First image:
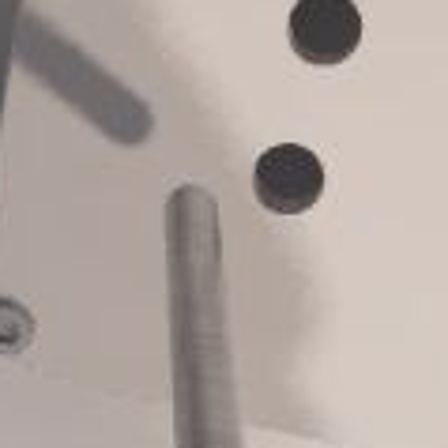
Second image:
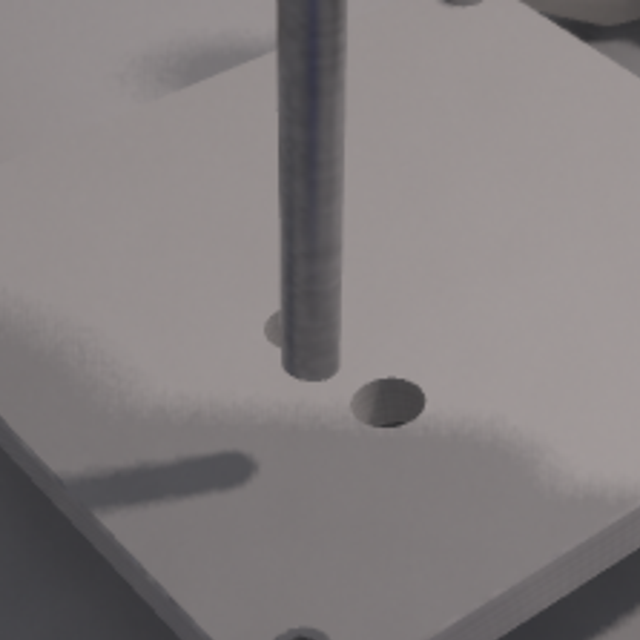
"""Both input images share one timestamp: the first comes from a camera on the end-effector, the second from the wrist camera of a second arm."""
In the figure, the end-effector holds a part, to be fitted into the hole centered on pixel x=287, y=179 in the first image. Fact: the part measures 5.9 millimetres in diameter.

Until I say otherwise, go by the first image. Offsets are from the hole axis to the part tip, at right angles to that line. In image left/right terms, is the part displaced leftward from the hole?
Yes
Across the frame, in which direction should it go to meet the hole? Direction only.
right
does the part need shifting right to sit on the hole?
yes
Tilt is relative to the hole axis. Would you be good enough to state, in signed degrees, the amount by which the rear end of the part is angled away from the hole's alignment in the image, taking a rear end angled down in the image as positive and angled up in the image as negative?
+6°
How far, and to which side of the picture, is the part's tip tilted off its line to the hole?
7° to the left
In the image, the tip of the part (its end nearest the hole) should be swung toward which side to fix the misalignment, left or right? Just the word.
right
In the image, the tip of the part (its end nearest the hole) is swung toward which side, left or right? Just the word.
left
